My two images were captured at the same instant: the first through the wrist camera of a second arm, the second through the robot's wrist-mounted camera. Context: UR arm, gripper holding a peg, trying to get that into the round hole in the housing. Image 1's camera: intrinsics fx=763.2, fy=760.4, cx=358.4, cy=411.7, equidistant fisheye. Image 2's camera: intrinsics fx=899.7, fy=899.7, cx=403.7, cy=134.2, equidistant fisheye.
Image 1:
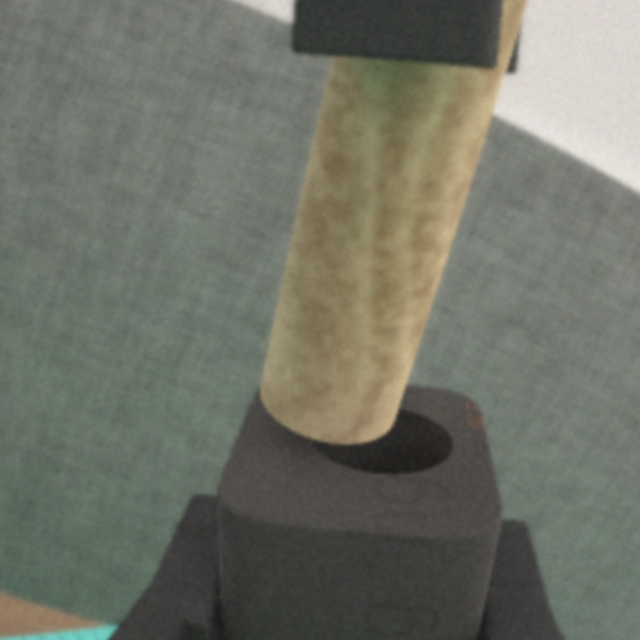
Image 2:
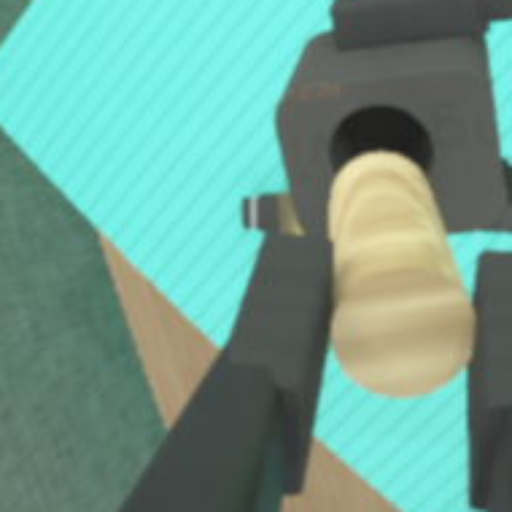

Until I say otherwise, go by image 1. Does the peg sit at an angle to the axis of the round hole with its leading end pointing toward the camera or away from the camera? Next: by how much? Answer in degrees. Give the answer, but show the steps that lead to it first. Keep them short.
If it were straight, the peg would be seen about 65° from end-on
It's seen about 56° from end-on
Its rear end leans 65 - 56 = 9° toward the camera, so its leading end points away from the camera
Answer: Away, 9°
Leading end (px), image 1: (328, 400)
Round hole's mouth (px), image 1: (381, 437)
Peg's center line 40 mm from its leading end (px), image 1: (397, 140)
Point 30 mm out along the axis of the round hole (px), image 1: (399, 239)
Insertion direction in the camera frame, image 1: [-0.07, 0.90, 0.44]
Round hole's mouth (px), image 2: (381, 153)
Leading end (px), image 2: (380, 201)
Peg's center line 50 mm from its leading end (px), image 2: (398, 300)
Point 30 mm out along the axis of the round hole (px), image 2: (369, 227)
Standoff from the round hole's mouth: 4.9 mm
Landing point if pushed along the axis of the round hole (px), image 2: (382, 189)
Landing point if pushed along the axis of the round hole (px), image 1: (326, 429)
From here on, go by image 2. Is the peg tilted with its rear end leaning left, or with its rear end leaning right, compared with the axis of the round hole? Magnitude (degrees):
Right, 5°
